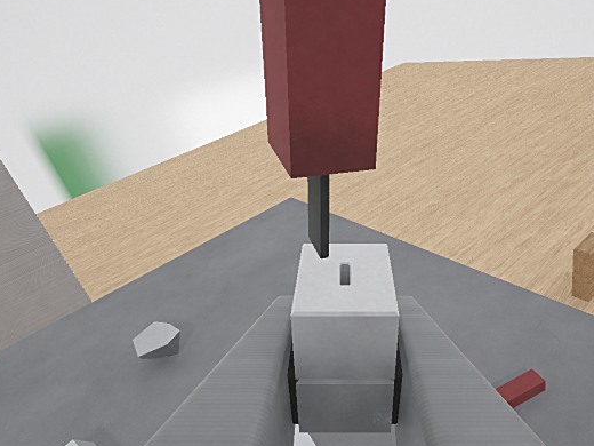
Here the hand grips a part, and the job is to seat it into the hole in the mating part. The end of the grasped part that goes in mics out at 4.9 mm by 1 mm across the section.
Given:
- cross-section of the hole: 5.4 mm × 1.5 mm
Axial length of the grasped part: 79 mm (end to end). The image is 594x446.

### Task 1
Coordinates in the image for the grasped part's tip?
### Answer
[318, 247]
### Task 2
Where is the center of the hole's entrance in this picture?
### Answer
[344, 273]
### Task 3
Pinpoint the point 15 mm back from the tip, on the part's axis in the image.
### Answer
[317, 110]
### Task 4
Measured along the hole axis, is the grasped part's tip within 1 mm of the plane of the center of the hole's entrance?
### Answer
no
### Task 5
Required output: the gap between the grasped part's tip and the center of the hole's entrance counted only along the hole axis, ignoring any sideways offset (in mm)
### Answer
11.2 mm
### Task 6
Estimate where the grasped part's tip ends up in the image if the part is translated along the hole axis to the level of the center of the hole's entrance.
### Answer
[321, 326]
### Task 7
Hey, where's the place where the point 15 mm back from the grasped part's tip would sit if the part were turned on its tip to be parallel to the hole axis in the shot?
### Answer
[313, 110]
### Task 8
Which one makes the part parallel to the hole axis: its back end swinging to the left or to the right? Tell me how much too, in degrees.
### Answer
left, 1°
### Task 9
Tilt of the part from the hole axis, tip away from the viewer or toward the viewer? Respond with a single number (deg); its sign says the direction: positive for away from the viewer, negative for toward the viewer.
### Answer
+1
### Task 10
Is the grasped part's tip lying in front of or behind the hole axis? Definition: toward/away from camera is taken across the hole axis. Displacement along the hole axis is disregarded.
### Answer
in front
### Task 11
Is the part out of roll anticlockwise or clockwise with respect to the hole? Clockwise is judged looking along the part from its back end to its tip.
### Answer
anticlockwise
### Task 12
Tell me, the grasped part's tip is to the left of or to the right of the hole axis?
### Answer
left
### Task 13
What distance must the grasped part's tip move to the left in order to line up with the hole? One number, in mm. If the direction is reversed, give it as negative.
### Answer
-3.3
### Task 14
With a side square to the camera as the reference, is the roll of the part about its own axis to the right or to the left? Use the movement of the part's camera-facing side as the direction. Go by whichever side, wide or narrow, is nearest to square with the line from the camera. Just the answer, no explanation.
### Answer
right
